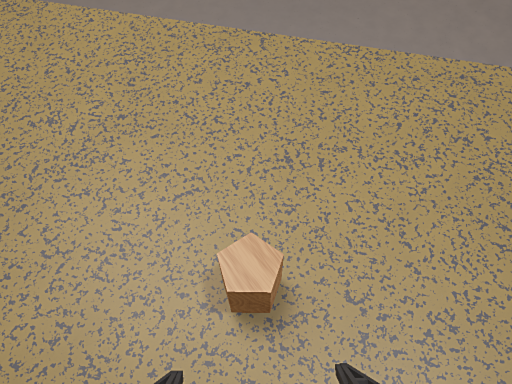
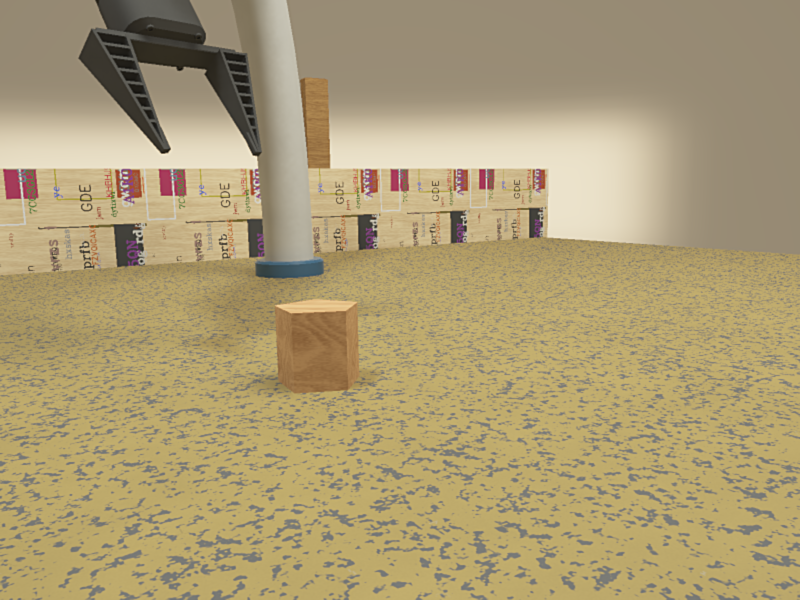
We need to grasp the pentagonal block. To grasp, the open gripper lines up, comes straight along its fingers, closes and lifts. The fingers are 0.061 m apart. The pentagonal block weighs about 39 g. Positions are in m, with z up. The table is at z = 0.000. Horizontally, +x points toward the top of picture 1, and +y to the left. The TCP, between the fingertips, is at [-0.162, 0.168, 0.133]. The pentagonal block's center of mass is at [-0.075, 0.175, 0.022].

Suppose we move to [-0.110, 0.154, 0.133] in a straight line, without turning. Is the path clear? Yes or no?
Yes
